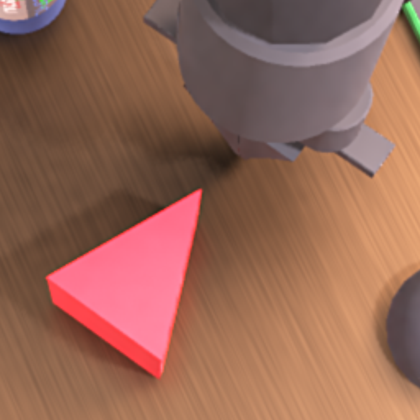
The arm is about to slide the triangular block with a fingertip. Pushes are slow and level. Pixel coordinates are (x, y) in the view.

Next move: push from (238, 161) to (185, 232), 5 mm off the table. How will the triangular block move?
It slides along with almost no turn.
